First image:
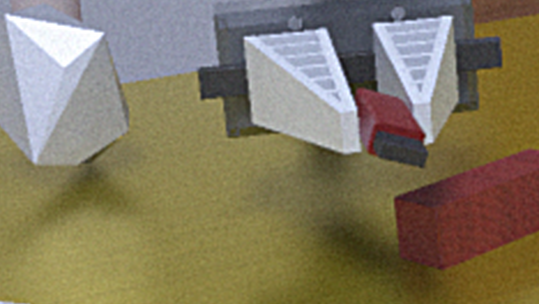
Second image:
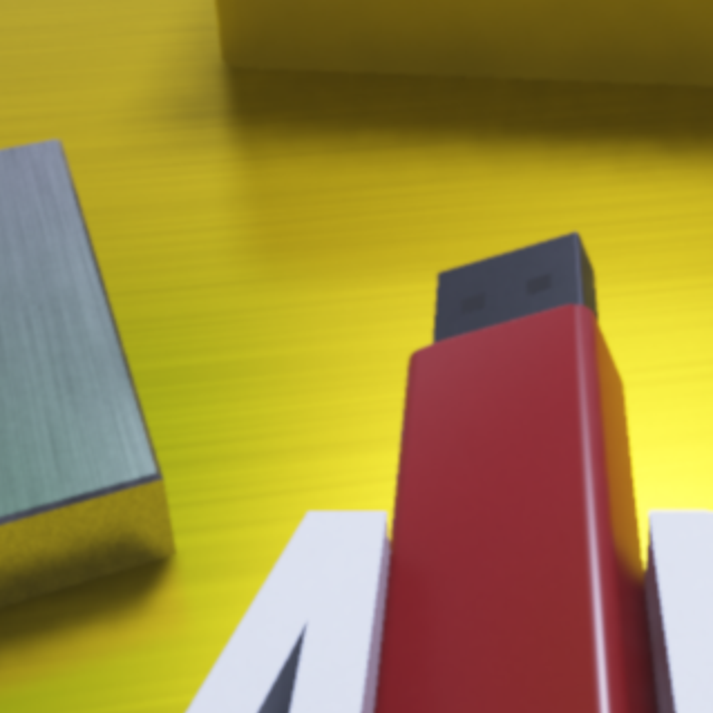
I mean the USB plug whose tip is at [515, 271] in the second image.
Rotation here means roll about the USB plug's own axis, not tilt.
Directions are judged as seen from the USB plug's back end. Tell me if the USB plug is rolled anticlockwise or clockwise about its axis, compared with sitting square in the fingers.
Anticlockwise
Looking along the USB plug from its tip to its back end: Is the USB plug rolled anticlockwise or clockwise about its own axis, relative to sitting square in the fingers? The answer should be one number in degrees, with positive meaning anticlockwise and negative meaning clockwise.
-20
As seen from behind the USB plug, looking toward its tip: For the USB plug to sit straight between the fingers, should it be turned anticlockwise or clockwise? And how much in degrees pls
Clockwise, 20°
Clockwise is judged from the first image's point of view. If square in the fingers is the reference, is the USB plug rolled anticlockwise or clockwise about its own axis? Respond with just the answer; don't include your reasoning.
Clockwise
